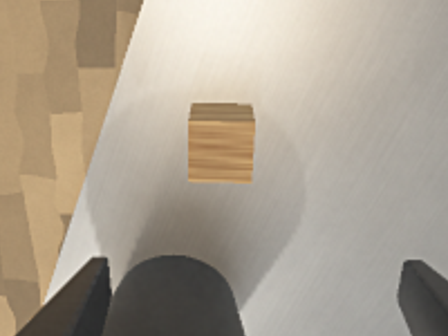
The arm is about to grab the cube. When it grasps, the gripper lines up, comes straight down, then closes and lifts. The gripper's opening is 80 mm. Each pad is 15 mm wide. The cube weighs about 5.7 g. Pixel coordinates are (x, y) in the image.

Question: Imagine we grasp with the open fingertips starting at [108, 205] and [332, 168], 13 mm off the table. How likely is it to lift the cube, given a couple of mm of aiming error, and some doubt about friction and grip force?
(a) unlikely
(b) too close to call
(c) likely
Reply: b
